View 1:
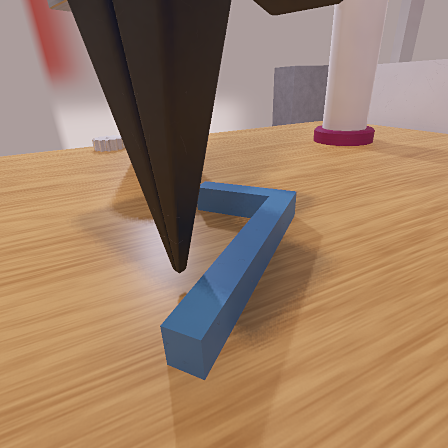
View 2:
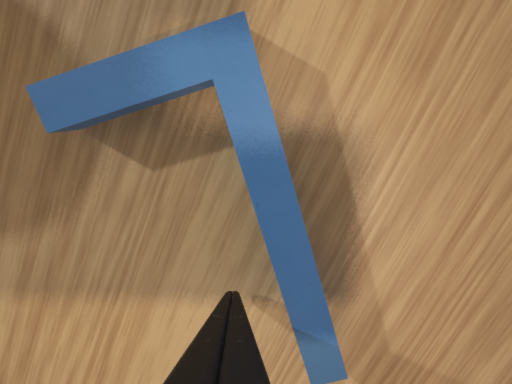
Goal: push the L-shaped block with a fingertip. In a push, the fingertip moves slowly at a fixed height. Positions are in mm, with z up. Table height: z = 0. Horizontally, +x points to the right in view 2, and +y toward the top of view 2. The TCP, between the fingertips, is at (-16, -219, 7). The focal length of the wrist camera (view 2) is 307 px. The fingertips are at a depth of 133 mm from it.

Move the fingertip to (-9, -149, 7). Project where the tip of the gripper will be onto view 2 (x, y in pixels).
(247, 131)

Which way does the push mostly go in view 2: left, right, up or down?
up

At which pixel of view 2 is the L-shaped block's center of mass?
(241, 184)

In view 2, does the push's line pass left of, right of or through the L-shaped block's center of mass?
Through it

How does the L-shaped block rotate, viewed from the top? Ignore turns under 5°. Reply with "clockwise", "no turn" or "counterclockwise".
no turn

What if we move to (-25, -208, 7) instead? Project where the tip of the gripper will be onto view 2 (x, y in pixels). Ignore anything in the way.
(211, 272)
